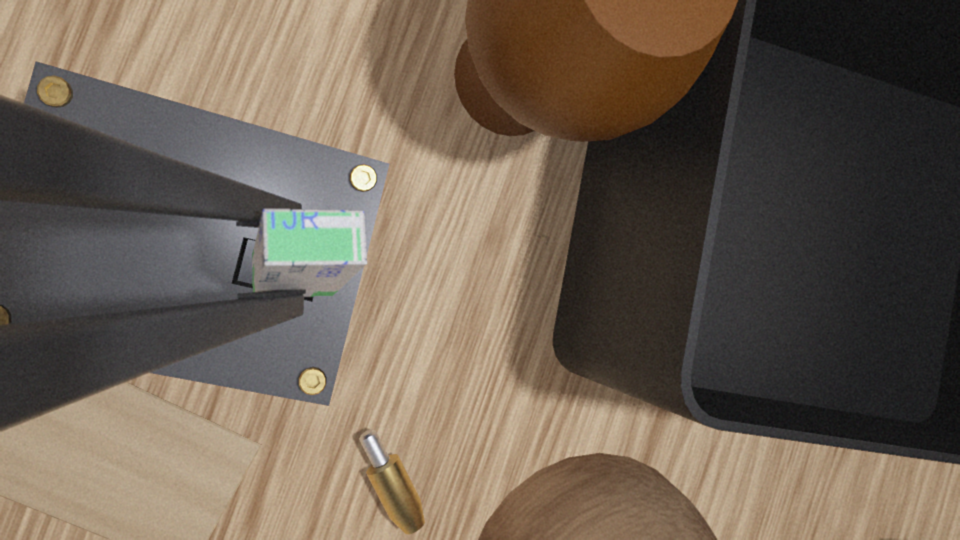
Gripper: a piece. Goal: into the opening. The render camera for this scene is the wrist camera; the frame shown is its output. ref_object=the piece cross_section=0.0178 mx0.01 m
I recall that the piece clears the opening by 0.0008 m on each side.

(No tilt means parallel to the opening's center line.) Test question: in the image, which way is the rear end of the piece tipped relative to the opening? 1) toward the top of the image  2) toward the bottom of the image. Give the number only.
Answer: 1

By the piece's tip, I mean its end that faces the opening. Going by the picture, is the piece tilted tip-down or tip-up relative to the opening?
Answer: tip-down

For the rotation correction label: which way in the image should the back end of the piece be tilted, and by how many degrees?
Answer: Left, 5°

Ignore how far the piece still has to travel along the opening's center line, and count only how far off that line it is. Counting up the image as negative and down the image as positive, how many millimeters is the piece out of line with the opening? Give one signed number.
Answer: +1.2 mm

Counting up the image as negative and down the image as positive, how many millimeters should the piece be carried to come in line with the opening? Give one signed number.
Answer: -1.2 mm

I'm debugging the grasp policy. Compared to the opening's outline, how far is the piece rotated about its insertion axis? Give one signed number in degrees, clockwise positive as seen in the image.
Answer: -15°

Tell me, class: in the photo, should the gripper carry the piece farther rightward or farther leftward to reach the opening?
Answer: It should carry it farther leftward.

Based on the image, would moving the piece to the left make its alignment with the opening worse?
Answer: No

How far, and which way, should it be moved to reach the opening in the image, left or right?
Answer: 3.3 mm left
